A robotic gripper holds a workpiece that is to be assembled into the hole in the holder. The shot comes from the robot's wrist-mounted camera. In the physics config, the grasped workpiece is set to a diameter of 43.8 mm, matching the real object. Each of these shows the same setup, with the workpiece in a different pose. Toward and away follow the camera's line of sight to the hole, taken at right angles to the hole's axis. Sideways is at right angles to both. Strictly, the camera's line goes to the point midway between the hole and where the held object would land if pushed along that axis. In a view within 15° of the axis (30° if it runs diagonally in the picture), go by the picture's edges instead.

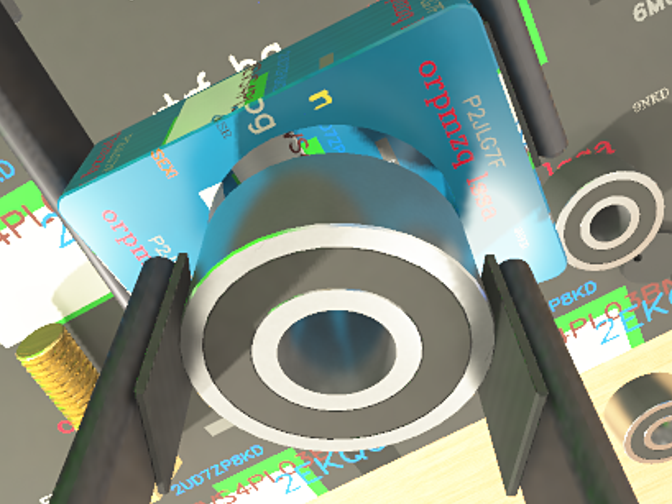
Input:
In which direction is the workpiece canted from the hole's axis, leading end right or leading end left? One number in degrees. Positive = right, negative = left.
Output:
0
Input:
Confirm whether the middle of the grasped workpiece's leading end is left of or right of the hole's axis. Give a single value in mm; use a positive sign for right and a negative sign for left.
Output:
0
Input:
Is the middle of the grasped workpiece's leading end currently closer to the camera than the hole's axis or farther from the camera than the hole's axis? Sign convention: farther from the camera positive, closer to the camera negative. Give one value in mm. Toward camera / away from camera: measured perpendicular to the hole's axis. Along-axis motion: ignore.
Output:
0

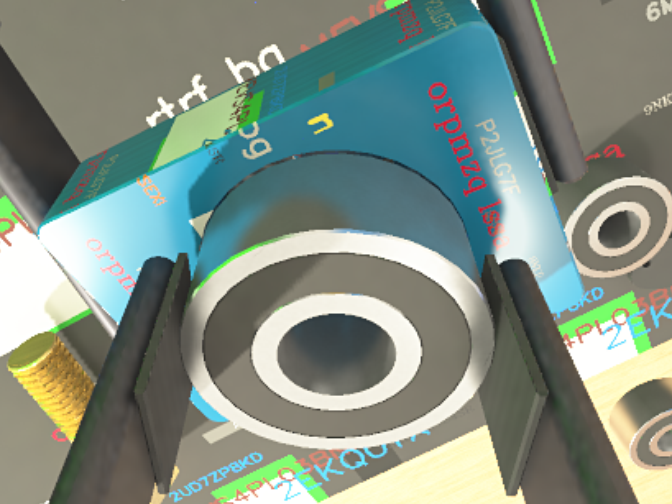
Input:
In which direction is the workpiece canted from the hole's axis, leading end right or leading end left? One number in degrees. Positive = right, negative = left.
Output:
0
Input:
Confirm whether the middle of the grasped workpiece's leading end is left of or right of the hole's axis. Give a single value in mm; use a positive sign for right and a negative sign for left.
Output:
0
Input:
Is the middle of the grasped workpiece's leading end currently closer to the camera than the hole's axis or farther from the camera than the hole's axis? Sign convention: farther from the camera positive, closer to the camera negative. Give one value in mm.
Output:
0

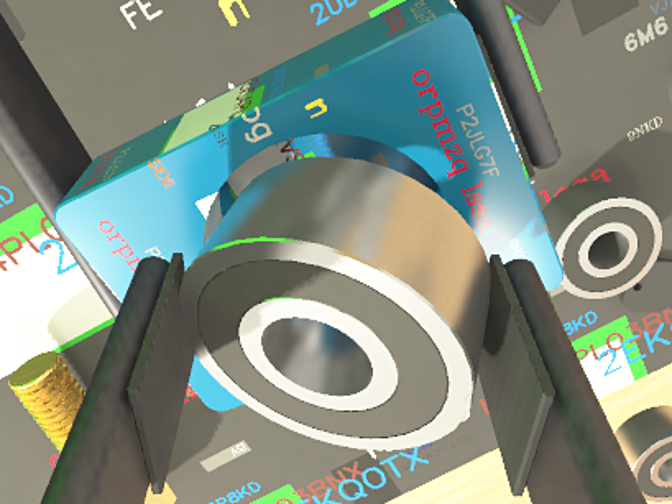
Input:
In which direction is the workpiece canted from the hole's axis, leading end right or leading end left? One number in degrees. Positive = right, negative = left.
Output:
19
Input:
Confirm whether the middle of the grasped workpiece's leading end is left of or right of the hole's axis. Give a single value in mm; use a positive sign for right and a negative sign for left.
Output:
4
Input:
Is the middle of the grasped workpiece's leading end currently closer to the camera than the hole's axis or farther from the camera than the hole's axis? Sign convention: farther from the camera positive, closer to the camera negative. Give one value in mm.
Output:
-2

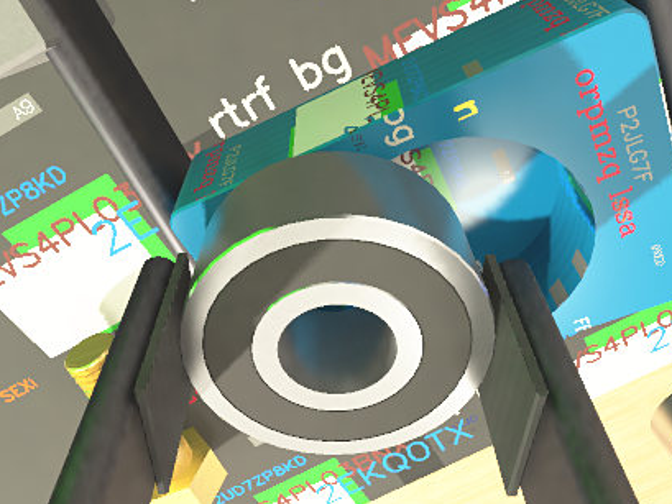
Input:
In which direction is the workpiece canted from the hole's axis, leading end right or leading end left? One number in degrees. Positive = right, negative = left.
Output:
-1
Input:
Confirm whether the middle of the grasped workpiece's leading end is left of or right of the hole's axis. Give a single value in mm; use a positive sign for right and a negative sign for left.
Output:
-21

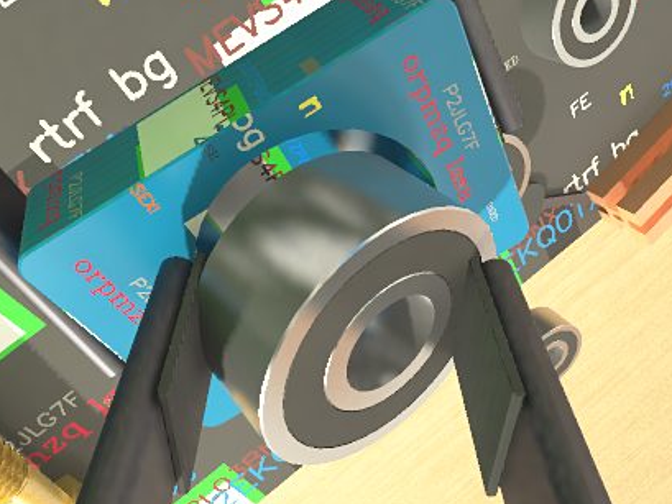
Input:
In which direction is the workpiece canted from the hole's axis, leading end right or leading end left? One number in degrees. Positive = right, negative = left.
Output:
-17
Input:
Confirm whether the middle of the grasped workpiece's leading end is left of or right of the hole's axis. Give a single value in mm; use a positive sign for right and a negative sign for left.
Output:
-3

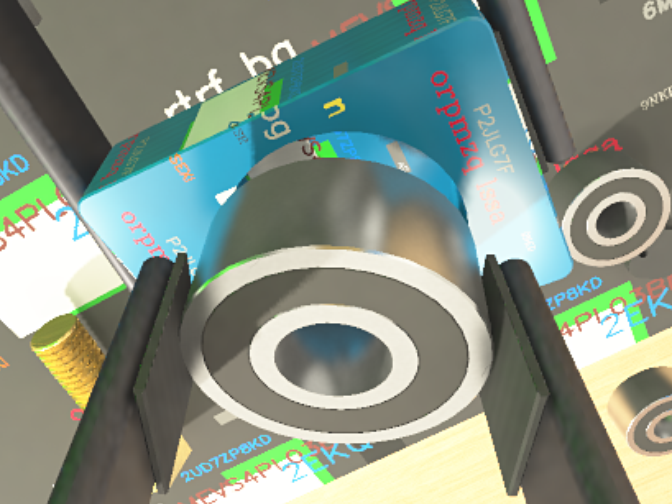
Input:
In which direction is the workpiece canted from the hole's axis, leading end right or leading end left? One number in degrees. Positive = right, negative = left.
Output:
3
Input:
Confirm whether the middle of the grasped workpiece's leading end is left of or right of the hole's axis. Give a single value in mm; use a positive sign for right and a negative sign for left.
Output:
-1
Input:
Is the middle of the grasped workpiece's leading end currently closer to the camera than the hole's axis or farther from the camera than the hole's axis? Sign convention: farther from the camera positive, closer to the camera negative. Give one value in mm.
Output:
-3

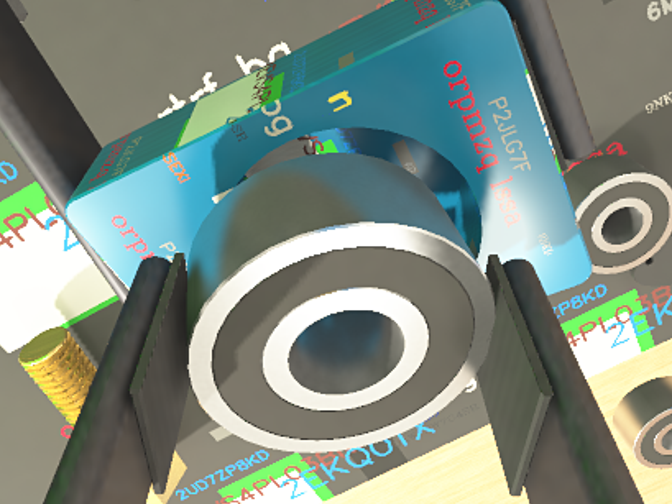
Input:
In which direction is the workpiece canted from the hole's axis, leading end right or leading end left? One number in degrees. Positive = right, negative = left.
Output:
-10
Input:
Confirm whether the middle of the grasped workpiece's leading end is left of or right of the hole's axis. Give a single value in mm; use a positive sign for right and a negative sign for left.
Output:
-5
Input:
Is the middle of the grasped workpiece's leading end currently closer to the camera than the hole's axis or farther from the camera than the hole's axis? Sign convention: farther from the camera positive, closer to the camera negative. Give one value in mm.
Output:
1
